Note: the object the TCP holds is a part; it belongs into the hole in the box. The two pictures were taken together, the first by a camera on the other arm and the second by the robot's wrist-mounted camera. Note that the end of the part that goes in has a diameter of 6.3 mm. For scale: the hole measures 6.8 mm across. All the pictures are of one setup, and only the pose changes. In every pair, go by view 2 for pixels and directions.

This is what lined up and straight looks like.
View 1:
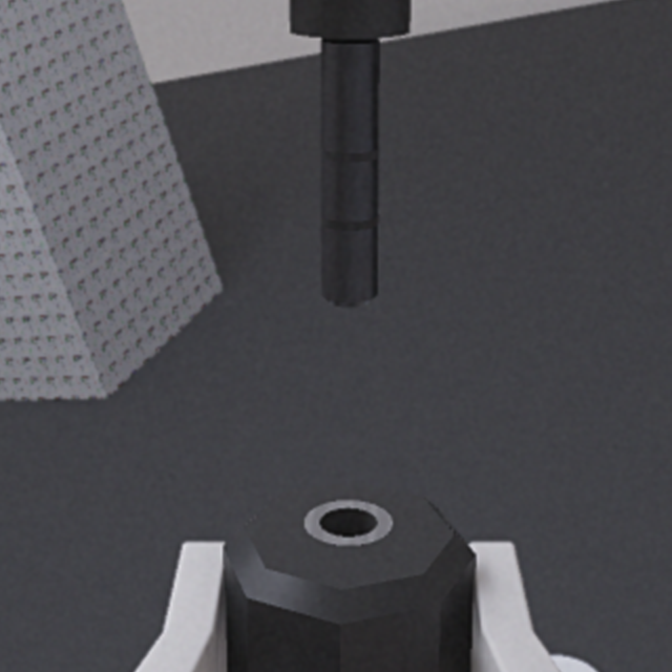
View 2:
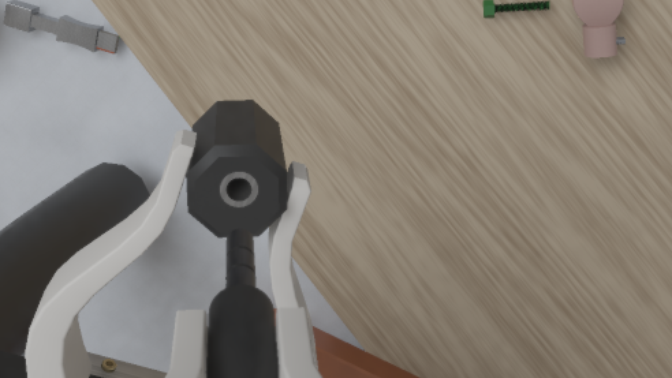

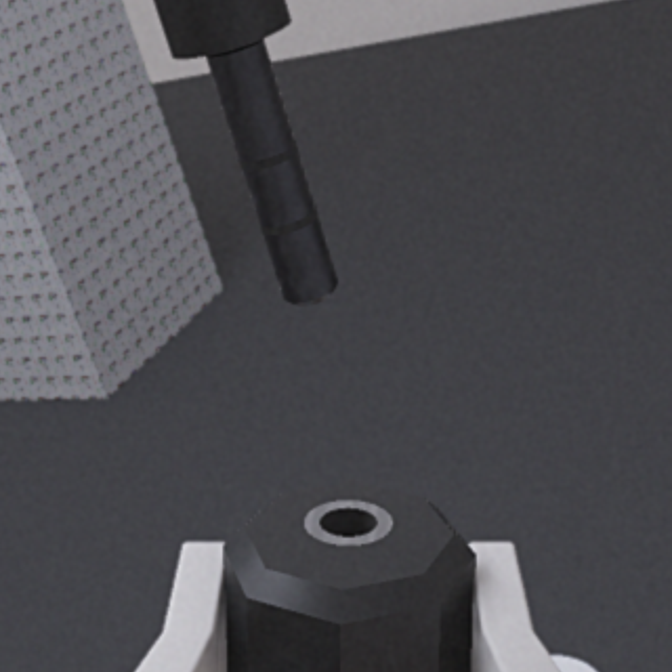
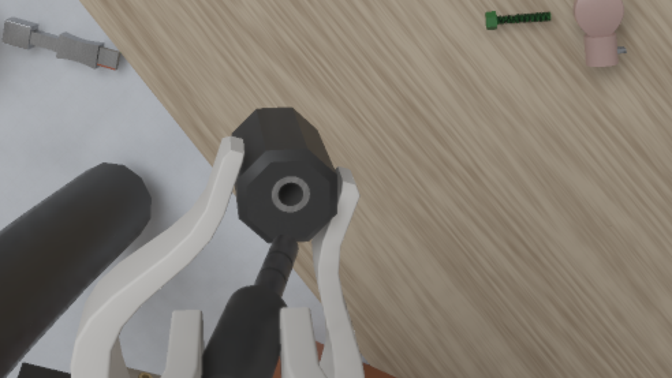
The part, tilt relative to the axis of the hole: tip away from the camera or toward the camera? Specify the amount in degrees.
away, 4 degrees

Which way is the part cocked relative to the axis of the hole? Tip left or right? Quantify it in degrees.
right, 16 degrees

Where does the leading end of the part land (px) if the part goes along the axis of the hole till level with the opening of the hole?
(274, 195)

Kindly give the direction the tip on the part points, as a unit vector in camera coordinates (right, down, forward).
[0.23, -0.21, 0.95]

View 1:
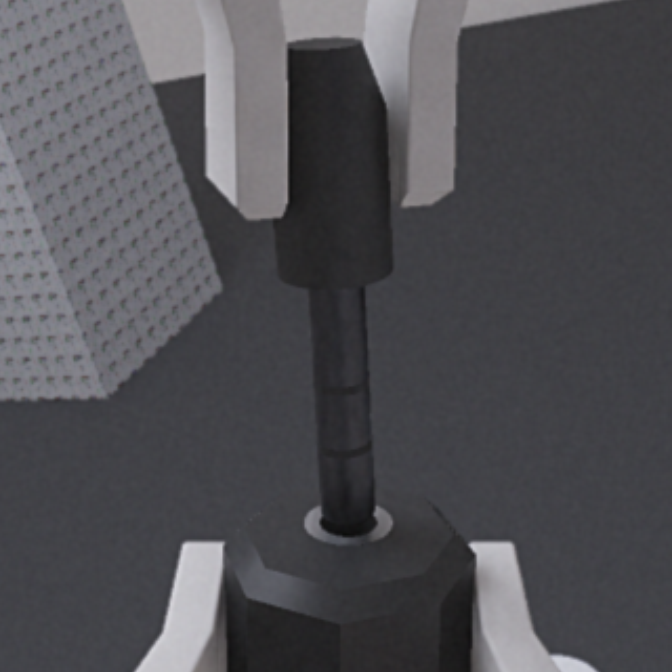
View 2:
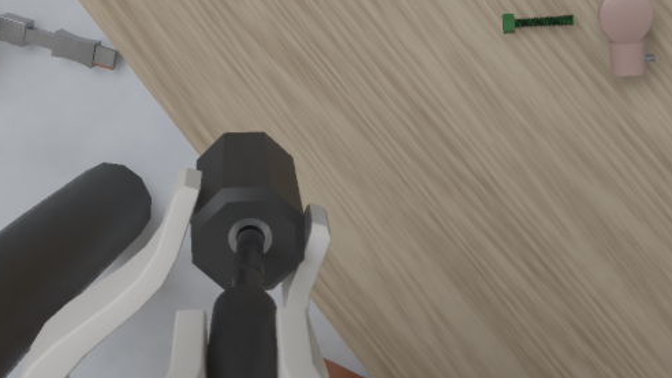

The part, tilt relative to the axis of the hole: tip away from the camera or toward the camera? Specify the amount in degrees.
0 degrees

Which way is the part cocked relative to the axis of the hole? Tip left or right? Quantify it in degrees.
right, 3 degrees

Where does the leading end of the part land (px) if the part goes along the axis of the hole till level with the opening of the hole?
(250, 238)

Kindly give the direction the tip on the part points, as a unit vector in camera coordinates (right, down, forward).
[0.04, -0.24, 0.97]

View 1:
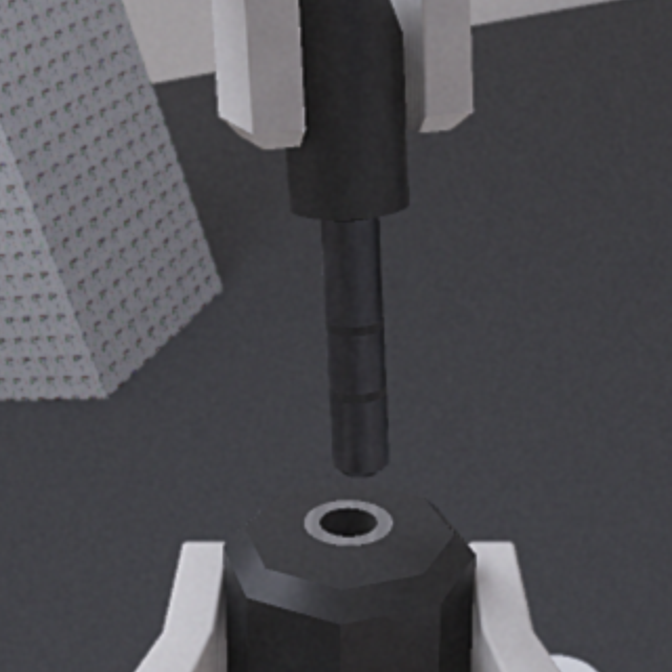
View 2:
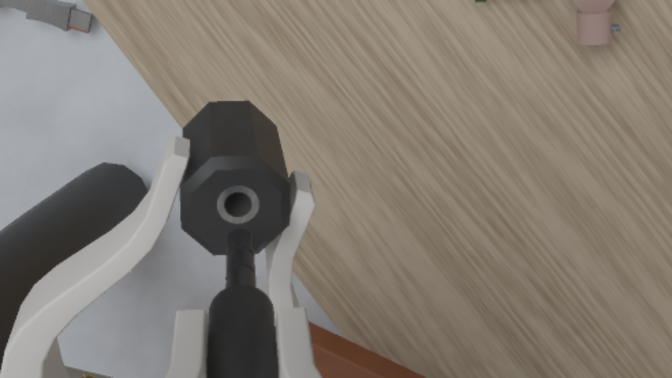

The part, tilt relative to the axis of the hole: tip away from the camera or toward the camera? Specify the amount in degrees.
away, 3 degrees

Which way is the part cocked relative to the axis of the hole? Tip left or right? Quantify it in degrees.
right, 2 degrees

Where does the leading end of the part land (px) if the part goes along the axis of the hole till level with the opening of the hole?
(238, 220)

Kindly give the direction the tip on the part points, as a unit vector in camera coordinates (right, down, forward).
[-0.02, -0.25, 0.97]
